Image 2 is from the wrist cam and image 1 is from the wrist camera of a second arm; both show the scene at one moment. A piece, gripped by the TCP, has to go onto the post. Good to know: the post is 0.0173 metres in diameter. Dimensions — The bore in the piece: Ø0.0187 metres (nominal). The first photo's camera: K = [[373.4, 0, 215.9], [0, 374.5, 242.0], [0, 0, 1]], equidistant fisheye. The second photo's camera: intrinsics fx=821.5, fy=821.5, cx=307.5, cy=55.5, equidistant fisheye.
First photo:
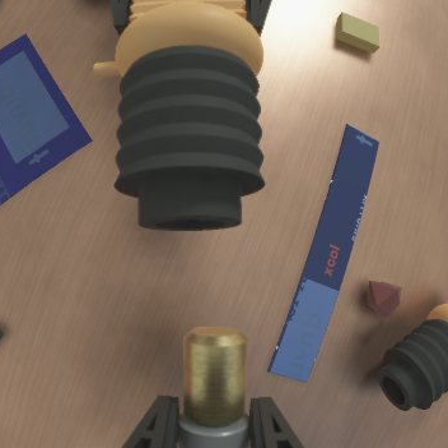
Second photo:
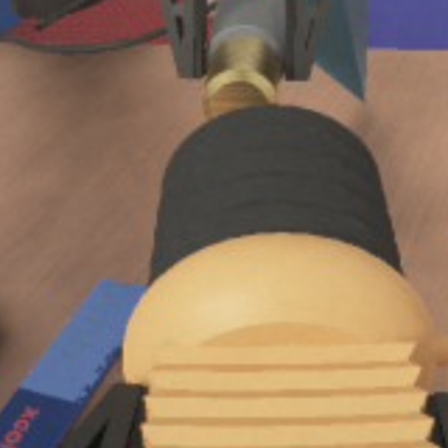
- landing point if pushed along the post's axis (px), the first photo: [188, 330]
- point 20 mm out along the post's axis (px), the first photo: [216, 256]
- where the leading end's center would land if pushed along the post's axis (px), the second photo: [271, 108]
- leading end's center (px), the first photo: [190, 225]
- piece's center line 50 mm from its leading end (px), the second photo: [279, 359]
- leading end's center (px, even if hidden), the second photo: [270, 170]
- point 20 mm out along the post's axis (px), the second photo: [235, 149]
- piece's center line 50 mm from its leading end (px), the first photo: [189, 61]

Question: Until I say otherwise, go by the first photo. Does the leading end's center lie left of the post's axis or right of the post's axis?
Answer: left

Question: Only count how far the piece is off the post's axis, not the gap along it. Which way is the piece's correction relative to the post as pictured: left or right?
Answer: Right
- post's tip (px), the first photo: [215, 331]
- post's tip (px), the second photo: [239, 107]

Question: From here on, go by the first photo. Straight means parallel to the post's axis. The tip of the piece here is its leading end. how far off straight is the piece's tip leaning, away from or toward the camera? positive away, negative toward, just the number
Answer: -4°

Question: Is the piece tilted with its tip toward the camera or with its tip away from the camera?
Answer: It's tilted 4° with its tip toward the camera.
